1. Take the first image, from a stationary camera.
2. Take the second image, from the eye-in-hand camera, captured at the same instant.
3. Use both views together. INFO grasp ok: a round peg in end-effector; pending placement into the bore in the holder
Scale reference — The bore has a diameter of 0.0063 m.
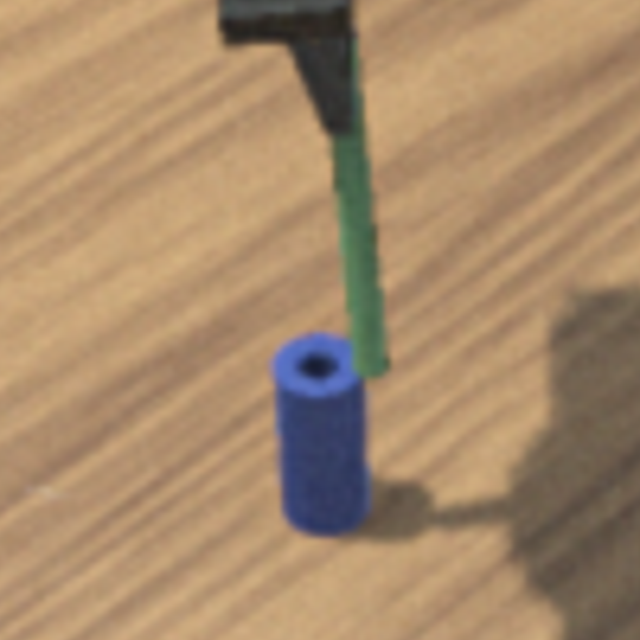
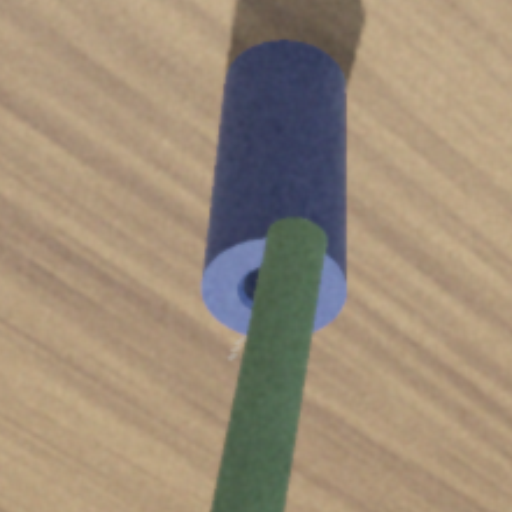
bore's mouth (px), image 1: (318, 364)
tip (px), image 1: (371, 370)
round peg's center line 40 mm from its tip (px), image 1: (350, 158)
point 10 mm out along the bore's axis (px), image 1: (316, 317)
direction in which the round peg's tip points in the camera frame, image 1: [0.03, 0.84, 0.54]
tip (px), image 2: (297, 235)
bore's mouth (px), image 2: (274, 290)
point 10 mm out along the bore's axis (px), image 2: (269, 373)
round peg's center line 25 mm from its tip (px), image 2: (255, 470)
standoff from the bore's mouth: 0.5 mm
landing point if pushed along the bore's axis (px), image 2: (297, 231)
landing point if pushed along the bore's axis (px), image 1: (371, 372)

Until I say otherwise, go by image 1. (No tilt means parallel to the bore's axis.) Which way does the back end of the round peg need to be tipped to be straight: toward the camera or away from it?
The back end needs to be tipped toward the camera.

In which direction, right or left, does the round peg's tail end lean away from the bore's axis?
left

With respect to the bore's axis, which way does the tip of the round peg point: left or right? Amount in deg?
right, 3°

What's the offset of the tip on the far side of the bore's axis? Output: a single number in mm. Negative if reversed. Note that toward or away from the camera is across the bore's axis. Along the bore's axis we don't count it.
-2.5

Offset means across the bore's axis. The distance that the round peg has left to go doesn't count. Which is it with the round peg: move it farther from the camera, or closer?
Move it farther from the camera, 2.5 mm.

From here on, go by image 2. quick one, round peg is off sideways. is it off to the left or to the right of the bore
to the right

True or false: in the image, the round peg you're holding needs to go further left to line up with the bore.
True

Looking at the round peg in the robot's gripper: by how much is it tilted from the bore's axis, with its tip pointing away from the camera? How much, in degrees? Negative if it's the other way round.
-3

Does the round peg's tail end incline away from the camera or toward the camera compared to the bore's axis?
away

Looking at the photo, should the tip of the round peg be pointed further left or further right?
It should be pointed further left.

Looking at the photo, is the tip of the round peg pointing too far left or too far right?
It's pointing too far right.
